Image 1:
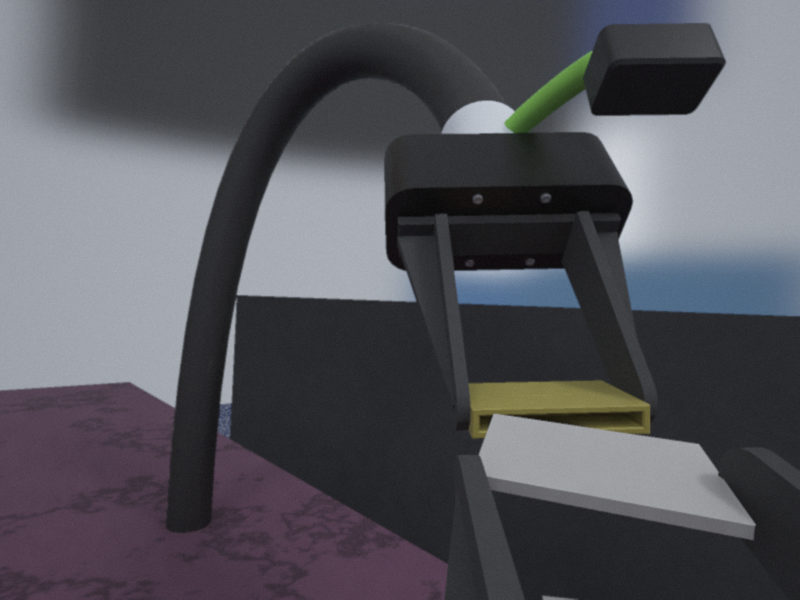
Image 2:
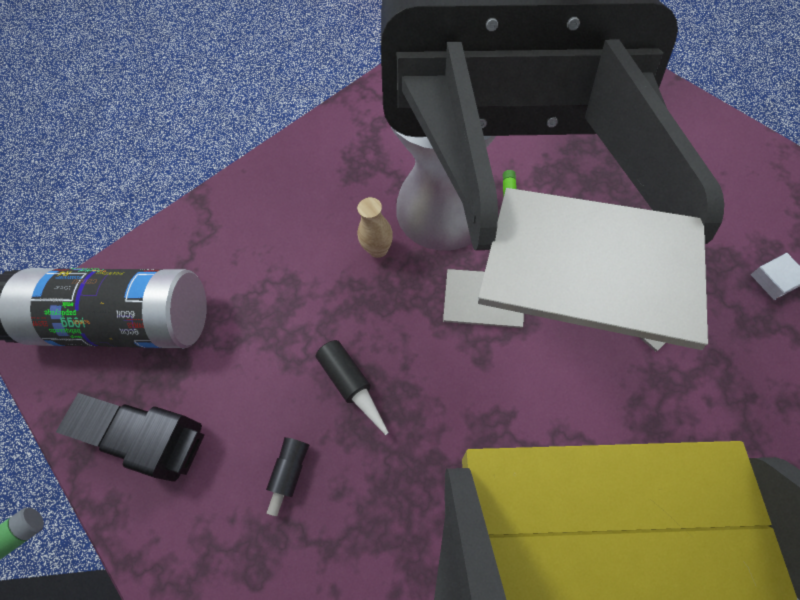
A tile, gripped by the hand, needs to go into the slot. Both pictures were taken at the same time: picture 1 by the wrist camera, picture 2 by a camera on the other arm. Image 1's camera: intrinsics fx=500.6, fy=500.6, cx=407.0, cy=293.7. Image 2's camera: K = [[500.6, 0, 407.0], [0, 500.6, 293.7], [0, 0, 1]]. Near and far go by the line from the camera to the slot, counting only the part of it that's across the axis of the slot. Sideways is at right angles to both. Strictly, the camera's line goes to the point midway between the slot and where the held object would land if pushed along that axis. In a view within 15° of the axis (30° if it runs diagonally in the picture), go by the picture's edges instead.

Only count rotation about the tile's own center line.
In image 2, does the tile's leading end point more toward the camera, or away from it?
toward
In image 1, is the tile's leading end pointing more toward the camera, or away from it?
away
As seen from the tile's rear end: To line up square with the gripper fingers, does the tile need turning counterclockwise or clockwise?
counterclockwise
